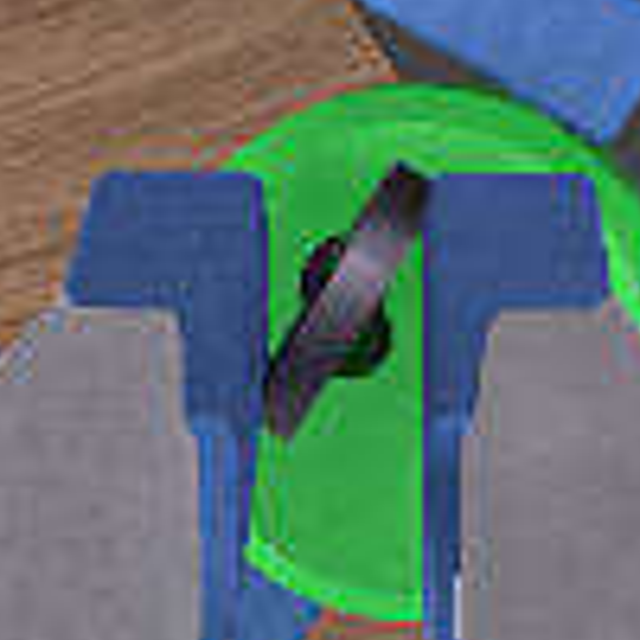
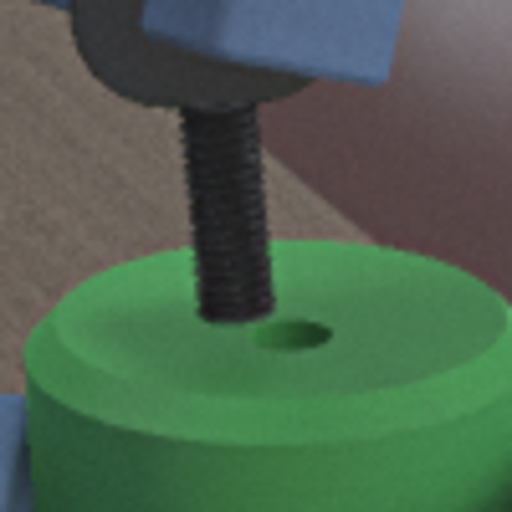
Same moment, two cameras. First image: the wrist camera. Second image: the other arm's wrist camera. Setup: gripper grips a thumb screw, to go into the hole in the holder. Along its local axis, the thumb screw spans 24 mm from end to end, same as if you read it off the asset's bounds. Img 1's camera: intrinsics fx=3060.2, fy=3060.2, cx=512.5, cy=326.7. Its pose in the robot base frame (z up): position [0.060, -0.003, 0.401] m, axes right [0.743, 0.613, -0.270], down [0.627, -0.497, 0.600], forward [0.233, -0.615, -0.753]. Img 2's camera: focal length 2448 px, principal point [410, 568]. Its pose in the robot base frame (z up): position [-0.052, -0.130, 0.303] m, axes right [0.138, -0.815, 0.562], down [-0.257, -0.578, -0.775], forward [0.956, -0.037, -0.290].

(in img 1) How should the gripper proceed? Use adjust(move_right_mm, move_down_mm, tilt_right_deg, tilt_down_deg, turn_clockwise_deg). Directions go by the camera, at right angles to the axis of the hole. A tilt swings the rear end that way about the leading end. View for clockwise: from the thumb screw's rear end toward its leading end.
adjust(0.1, 3.8, -5, 1, 0)
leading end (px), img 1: [344, 275]
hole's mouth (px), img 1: [350, 335]
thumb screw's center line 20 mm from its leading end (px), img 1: [340, 302]
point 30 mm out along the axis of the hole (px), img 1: [292, 405]
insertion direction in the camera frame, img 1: [0.04, -0.11, 0.99]
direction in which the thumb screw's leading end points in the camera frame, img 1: [-0.04, -0.09, 1.00]
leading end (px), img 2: [237, 313]
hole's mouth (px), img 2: [290, 335]
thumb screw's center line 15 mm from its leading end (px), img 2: [214, 66]
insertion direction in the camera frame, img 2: [-0.01, 0.90, 0.45]
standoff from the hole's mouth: 2 mm
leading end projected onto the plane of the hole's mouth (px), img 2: [237, 347]
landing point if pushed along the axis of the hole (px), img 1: [348, 272]
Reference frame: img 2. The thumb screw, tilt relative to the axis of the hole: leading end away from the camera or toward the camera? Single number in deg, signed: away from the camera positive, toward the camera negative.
-4
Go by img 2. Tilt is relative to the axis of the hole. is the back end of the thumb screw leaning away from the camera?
yes
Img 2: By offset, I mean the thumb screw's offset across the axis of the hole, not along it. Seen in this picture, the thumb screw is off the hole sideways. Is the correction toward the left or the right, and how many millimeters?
Toward the right, 3 mm
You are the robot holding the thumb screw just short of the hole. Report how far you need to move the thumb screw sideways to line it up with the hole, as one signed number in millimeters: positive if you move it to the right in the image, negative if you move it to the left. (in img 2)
+3 mm
